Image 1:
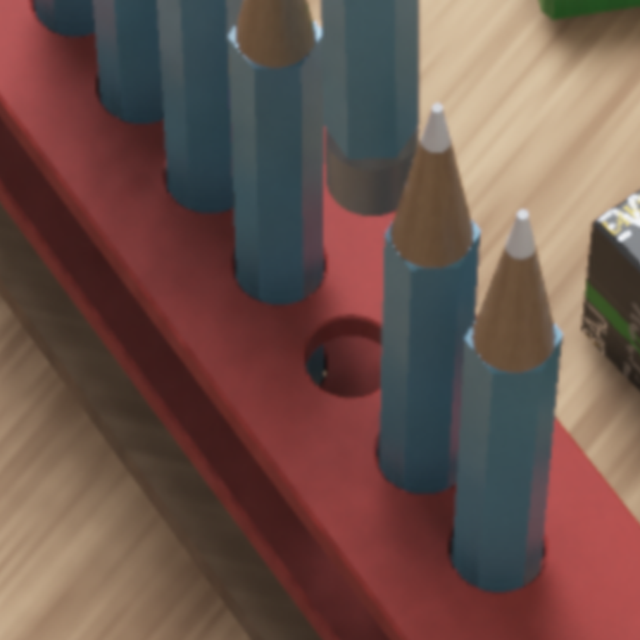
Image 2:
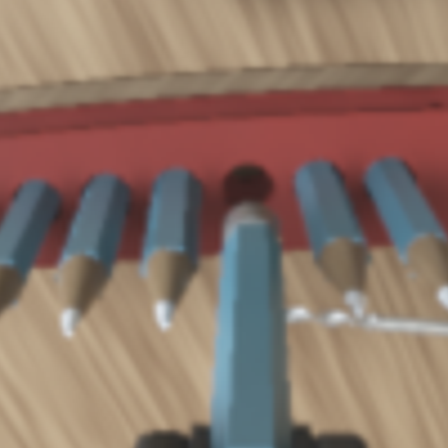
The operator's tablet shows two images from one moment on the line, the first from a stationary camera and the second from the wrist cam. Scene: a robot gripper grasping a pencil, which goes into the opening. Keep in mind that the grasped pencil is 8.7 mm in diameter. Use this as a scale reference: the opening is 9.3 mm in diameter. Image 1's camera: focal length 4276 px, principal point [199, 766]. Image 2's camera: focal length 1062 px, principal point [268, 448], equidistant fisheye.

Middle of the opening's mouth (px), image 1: [350, 356]
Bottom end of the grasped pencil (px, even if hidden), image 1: [372, 184]
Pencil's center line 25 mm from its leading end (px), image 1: [370, 17]
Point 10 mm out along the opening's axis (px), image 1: [351, 302]
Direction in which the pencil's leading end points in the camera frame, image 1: [0.05, 0.47, 0.88]
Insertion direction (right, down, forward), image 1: [0.03, 0.44, 0.90]
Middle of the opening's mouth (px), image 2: [248, 188]
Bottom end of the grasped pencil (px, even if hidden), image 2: [252, 227]
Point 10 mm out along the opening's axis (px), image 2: [250, 205]
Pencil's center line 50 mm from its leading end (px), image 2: [251, 372]
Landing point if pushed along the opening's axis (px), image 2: [246, 176]
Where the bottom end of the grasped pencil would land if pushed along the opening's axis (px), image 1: [370, 344]
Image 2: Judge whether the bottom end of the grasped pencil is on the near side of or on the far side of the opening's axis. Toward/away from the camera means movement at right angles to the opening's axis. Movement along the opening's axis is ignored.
Near side
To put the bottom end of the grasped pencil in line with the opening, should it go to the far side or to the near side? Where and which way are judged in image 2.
Far side
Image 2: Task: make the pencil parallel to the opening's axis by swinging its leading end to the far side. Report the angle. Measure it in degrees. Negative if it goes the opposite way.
0
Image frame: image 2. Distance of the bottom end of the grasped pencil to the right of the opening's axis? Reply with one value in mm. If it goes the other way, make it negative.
0.0
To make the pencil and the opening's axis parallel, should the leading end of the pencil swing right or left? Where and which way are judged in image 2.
Left
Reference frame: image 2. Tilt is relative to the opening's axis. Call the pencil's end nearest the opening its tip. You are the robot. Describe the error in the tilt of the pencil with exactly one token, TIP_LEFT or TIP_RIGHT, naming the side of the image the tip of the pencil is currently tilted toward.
TIP_RIGHT
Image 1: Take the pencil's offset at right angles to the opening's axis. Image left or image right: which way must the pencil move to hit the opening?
Image left
